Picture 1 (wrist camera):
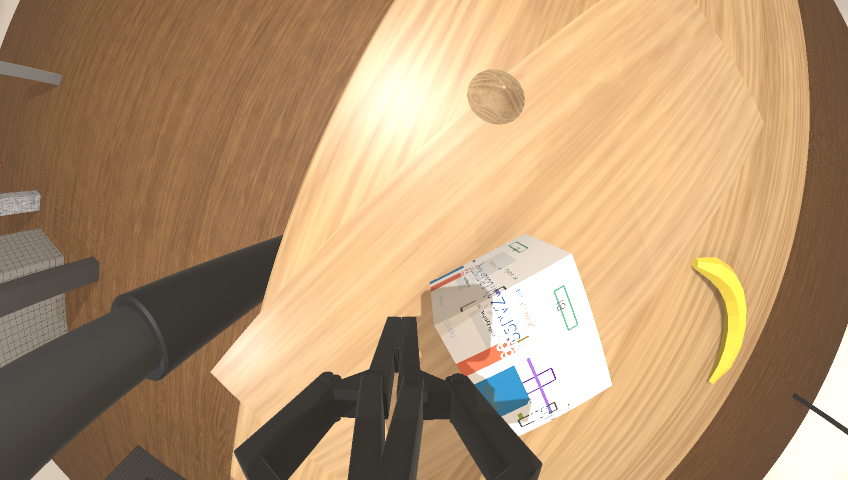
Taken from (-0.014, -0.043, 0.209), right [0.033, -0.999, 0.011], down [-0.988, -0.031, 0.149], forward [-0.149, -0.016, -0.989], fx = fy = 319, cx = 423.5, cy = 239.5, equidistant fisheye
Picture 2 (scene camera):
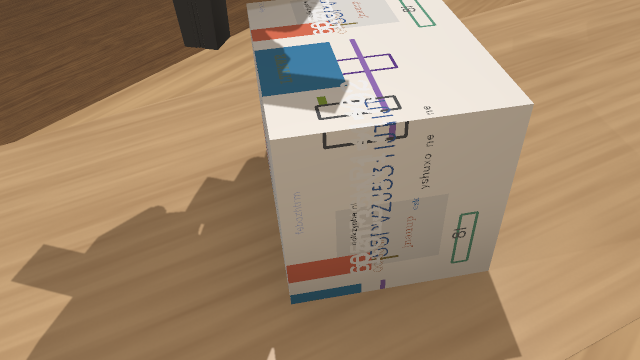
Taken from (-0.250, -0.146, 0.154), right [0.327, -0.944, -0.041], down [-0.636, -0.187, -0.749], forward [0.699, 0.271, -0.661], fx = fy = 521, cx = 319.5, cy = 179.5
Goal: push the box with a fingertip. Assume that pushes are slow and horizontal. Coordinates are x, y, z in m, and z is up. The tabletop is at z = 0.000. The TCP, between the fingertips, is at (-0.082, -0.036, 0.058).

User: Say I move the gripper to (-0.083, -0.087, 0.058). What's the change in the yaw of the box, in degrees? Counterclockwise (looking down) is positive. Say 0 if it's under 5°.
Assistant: -24

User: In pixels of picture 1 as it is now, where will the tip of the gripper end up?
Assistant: (499, 331)

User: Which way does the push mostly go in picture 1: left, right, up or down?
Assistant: right

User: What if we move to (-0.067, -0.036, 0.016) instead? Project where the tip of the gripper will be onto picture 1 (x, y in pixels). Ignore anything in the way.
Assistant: (406, 277)

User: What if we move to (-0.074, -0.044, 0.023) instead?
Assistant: (418, 292)
